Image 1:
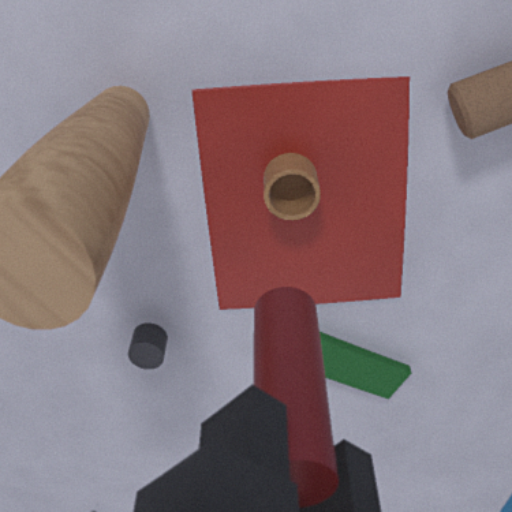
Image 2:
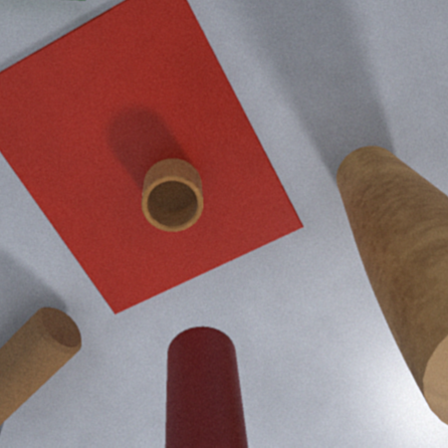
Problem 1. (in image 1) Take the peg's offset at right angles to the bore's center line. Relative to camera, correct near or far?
Far
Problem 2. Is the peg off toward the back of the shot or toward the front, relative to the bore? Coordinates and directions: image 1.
Toward the front
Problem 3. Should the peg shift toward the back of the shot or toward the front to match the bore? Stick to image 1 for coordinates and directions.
Toward the back
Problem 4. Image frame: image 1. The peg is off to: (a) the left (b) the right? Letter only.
a
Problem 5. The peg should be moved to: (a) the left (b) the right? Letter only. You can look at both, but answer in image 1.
b
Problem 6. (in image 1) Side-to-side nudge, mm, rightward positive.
5.7 mm
